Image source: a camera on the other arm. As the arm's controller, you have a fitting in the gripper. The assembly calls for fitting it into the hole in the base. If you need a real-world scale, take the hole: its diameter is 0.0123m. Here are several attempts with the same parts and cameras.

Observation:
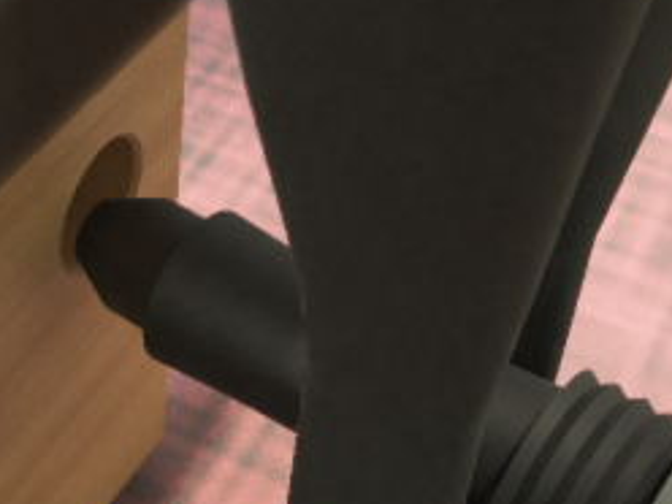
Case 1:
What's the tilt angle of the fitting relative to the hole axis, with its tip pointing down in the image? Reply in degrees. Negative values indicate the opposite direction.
-5
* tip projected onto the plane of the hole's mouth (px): (92, 228)

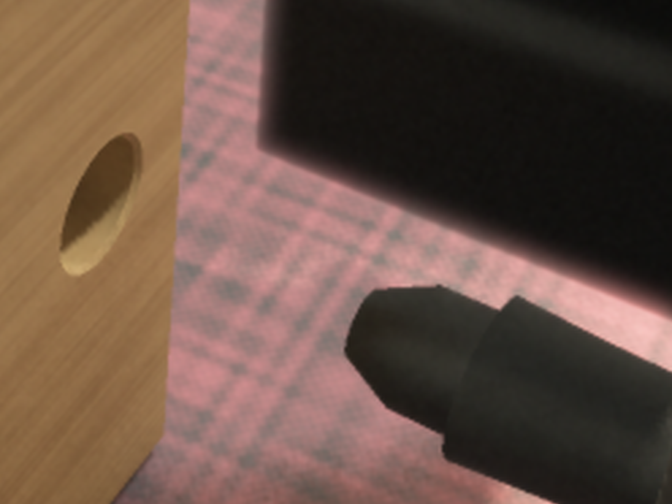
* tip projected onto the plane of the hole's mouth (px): (107, 209)

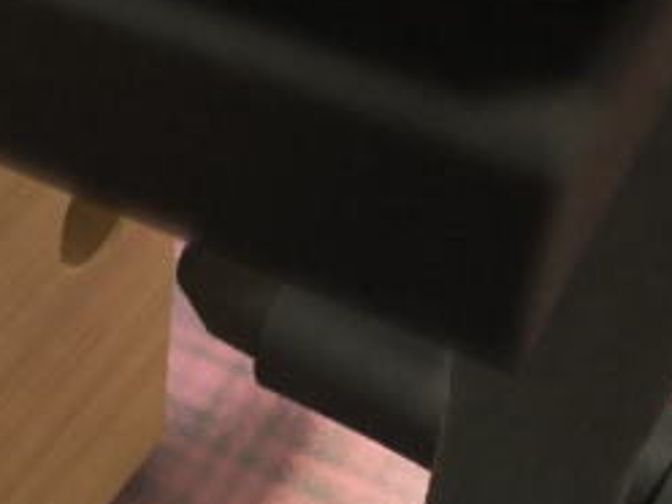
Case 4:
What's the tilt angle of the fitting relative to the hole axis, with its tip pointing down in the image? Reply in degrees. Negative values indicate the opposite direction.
-4
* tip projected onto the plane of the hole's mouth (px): (101, 210)

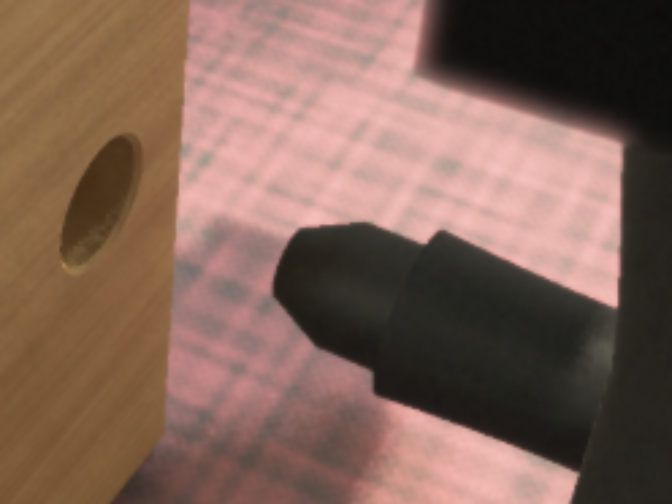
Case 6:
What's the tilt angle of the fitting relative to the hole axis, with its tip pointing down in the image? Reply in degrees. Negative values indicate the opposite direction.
1
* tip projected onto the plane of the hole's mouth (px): (103, 181)

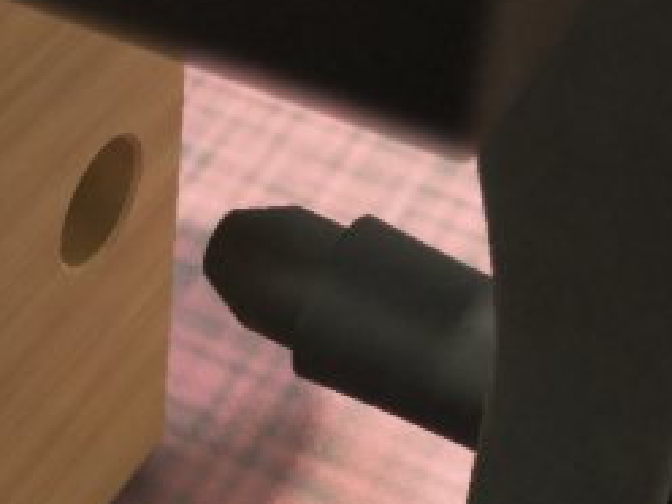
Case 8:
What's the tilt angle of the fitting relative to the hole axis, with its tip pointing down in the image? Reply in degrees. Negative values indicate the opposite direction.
-1
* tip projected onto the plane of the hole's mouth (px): (95, 187)

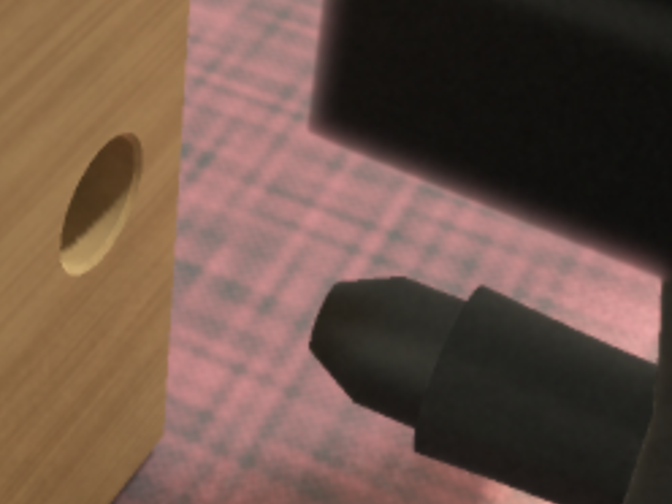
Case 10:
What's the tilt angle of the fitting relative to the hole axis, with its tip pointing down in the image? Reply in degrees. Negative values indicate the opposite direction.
1
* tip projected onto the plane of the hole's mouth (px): (93, 212)
